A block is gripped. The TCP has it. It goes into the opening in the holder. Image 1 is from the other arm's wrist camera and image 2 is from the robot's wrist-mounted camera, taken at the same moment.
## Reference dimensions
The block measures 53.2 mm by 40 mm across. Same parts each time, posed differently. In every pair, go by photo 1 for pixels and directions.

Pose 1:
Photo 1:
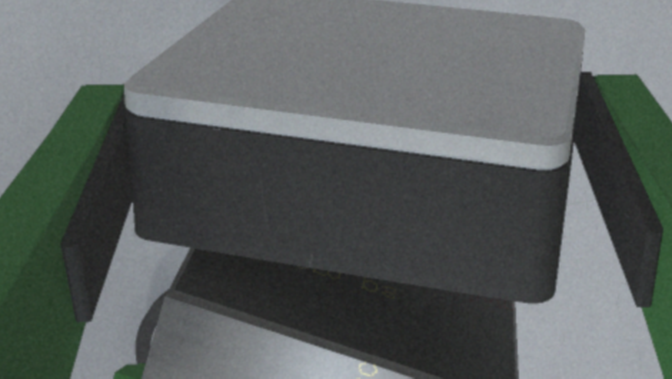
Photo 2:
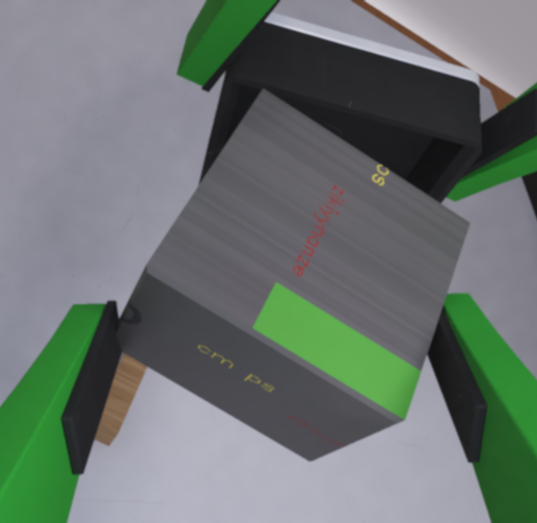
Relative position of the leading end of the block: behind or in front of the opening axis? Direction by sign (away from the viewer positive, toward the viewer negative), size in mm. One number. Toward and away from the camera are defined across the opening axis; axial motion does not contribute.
-5.0
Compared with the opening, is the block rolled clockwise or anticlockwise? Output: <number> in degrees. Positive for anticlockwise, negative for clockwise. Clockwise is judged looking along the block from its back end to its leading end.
-8
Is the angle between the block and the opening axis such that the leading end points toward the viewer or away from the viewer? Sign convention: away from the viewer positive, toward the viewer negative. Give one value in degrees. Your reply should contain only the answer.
-3
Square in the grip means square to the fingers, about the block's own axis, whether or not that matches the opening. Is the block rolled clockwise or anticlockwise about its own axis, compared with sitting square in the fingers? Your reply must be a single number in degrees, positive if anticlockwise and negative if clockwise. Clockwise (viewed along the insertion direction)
-24
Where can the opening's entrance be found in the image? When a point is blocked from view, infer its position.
[372, 187]
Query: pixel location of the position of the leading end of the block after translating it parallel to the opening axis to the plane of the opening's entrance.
[363, 202]
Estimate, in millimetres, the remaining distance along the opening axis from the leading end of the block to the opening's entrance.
11.9 mm

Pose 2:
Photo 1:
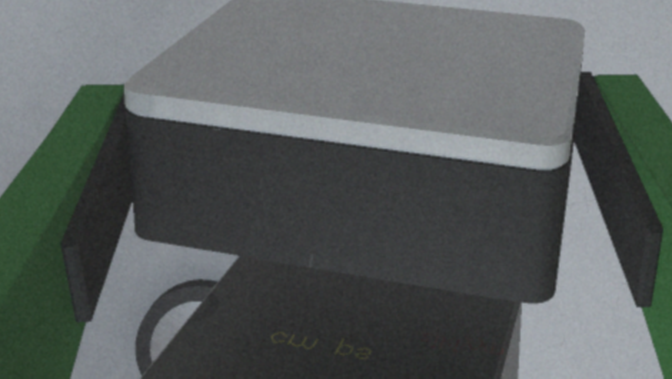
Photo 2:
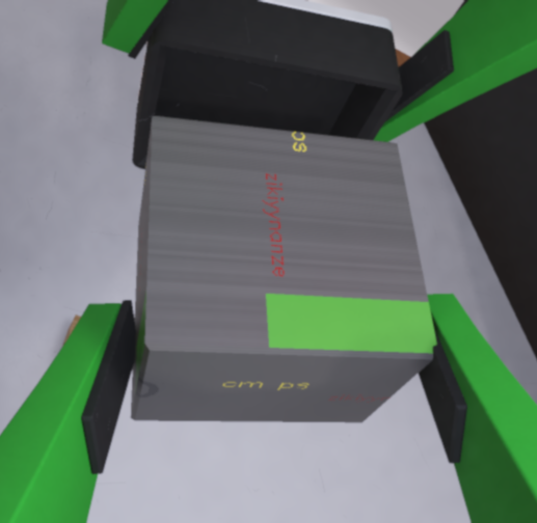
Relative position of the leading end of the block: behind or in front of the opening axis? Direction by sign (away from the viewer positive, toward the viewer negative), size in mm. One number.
-6.9
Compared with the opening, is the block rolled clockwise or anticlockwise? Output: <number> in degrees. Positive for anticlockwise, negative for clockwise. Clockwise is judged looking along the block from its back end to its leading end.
+2
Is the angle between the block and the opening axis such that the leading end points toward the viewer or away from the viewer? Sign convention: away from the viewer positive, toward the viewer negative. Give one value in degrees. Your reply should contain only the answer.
+2
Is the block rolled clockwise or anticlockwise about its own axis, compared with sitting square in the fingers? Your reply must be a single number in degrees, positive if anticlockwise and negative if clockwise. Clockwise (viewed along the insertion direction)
-14
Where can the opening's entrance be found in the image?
[372, 187]
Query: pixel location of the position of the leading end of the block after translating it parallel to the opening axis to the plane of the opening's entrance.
[343, 208]
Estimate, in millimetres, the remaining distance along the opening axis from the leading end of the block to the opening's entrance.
23.1 mm

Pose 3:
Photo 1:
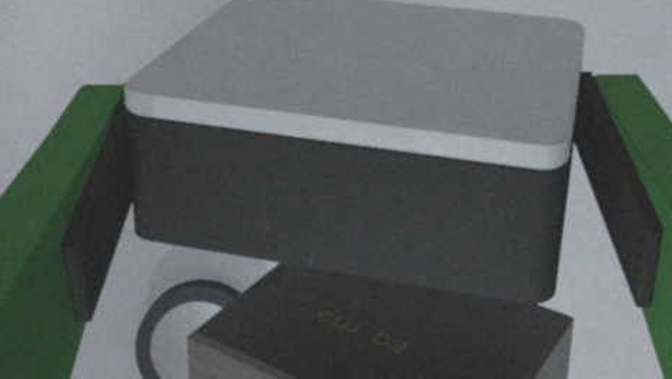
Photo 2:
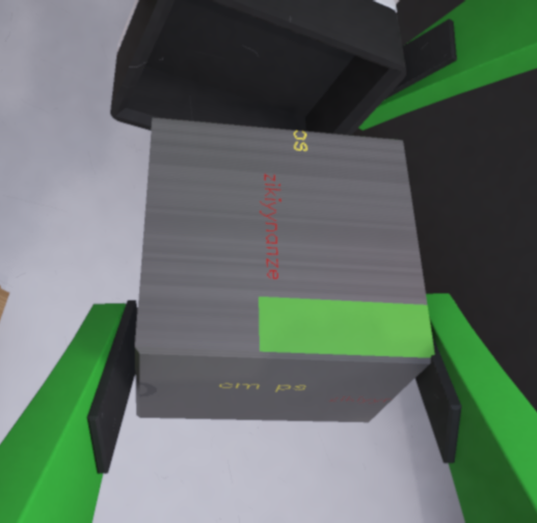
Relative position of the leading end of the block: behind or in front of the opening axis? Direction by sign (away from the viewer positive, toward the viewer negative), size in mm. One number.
-0.6
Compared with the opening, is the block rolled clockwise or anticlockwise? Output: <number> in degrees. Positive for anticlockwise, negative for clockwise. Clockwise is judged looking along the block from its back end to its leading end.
+17
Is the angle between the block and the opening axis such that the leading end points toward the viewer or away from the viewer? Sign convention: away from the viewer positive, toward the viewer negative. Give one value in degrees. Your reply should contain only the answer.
0
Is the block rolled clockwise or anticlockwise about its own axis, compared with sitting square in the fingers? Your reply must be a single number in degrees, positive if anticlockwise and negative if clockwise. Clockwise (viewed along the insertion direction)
-10
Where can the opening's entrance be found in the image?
[372, 187]
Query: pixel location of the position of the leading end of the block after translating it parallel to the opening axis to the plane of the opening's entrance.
[388, 189]
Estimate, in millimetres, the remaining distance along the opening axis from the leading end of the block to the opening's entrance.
25.8 mm

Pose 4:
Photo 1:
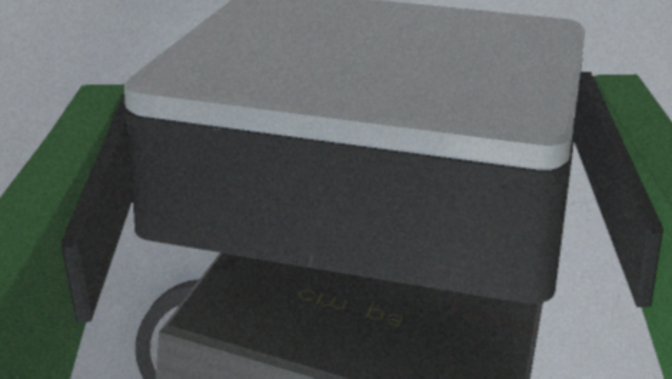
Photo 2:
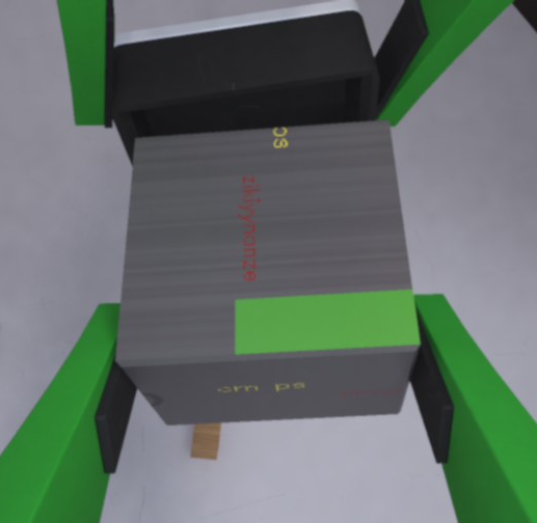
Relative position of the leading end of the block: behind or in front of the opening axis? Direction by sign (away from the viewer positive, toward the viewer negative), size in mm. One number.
-8.6
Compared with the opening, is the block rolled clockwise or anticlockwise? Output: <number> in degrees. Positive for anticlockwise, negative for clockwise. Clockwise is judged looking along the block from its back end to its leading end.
+1
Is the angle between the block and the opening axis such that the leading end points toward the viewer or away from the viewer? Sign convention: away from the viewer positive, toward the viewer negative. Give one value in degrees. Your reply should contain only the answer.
-1
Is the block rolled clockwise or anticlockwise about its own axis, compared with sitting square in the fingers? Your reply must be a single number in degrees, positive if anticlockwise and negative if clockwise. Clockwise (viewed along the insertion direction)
+4
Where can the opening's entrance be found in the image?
[372, 187]
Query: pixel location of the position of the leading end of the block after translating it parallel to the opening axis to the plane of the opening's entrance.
[373, 214]
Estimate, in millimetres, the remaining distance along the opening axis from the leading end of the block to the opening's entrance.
14.8 mm

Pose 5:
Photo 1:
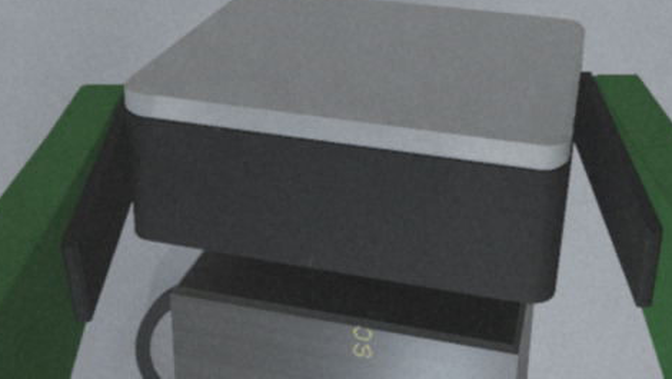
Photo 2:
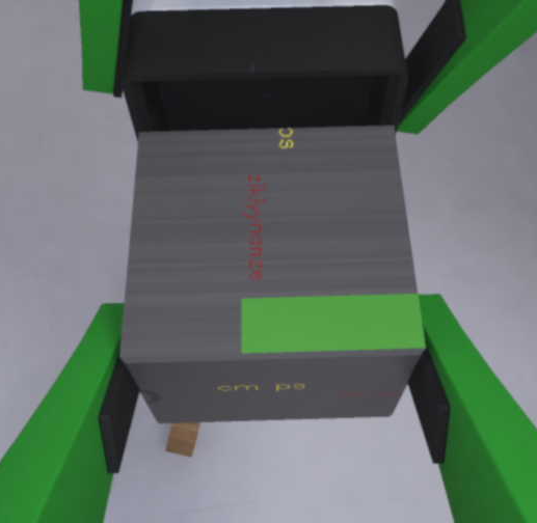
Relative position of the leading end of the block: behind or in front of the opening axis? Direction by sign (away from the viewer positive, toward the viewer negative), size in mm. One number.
0.0
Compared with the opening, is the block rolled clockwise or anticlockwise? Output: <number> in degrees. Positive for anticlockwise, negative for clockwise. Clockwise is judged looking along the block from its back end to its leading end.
0
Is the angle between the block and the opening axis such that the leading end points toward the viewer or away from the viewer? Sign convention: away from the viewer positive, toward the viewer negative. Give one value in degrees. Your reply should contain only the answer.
0
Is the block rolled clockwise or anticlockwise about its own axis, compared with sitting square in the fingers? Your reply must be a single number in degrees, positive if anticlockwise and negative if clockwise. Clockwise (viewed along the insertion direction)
0
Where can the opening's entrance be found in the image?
[372, 187]
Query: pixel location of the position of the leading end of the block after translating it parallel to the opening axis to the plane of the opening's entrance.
[372, 187]
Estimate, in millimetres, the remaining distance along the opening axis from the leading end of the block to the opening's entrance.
10.9 mm

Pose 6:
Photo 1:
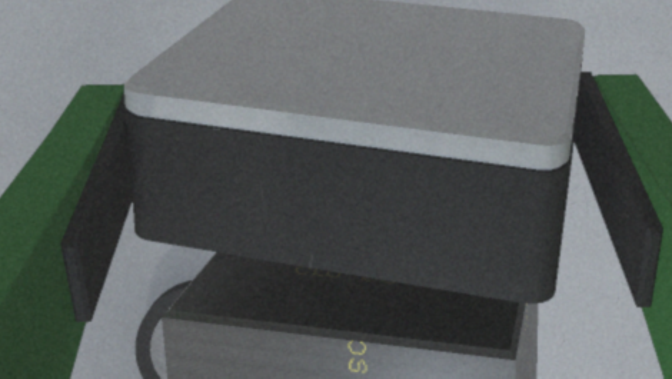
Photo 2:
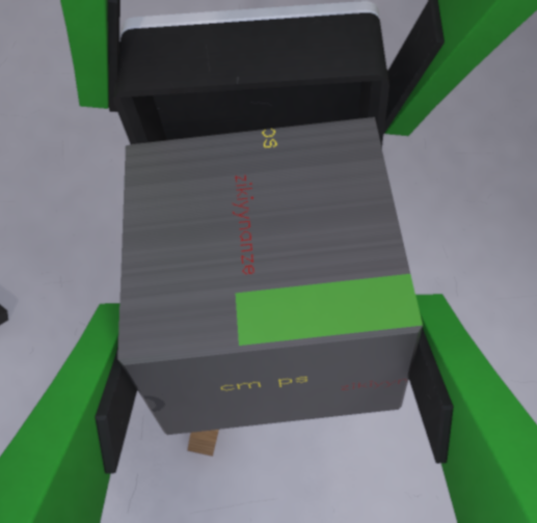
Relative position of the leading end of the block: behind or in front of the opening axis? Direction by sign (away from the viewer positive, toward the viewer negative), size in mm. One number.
-2.8
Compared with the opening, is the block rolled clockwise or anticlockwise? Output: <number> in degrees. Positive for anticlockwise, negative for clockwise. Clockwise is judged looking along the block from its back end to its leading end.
0
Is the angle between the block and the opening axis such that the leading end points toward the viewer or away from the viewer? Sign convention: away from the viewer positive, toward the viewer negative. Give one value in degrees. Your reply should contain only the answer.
+4
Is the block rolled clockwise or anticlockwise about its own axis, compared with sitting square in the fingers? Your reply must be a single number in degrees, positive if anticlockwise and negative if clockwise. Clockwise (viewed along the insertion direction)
+3
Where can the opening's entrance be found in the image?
[372, 187]
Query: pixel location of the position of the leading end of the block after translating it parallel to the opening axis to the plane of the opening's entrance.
[367, 195]
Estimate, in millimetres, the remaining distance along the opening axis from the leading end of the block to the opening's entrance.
12.6 mm
